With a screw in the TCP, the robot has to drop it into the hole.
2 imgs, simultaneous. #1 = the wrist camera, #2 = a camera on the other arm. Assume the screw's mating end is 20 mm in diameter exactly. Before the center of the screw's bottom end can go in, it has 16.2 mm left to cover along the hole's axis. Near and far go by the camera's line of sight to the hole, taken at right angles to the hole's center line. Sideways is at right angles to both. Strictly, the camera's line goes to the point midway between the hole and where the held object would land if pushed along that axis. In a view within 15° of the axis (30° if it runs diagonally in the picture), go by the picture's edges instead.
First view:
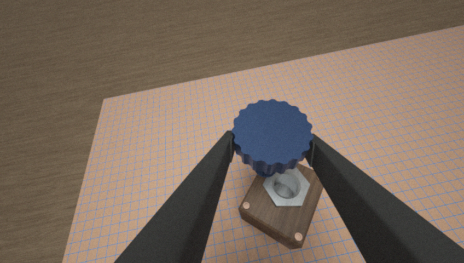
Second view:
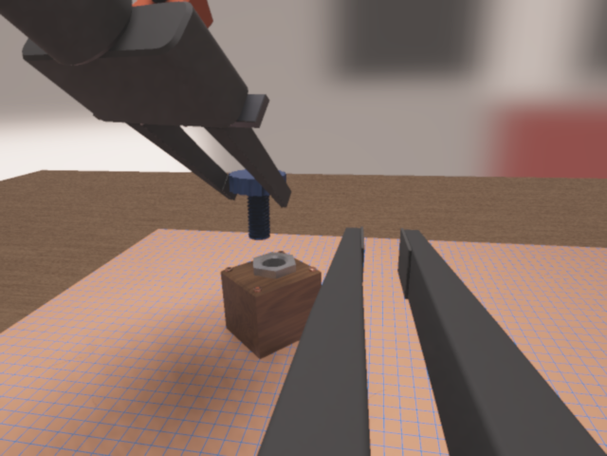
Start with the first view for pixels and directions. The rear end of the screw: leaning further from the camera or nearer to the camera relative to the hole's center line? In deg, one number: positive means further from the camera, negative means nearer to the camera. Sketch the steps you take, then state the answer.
If it were straight, the screw would be seen about 23° from end-on
It's seen about 25° from end-on
Its rear end leans 25 - 23 = 2° further from the camera, so its bottom points nearer to the camera
Answer: 2
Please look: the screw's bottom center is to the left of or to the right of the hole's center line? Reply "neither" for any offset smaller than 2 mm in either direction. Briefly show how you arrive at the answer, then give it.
Bottom at (265, 166), hole at (286, 184)
Gap along the axis ≈ 16.2 mm
Pushed straight in, it lands at (264, 173)
Its miss has a component of 23.9 px to the left
Scale that way ≈ 1.16 px/mm
Offset = 23.9 / 1.16 = 20.6 mm
Answer: Left
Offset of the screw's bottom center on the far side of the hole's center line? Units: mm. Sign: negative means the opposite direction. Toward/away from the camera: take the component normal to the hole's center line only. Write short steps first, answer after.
The first view: bottom at (265, 166), hole at (286, 184)
The second view: bottom at (259, 236), hole at (273, 261)
Let g be the gap along the axis, d the offset away from the first view's camera, and s the offset to the right in the first view
s ≈ -20.6 mm
In the first view it looks 5.2 mm out along the axis: 0.34 g + 0.93 d + 0.16 s = 5.2
In the second view it looks 21.9 mm out along the axis: 0.91 g + 0.28 d - 0.3 s = 21.9
Solving: g = 16.3 mm, d = 3.2 mm
Answer: 3.2
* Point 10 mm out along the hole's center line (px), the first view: (287, 180)
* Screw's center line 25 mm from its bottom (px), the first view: (267, 152)
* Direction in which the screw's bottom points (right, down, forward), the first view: [0.08, 0.57, 0.82]
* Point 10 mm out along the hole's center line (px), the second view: (273, 250)
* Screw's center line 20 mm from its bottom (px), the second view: (258, 215)
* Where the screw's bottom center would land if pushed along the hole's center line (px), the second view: (260, 253)
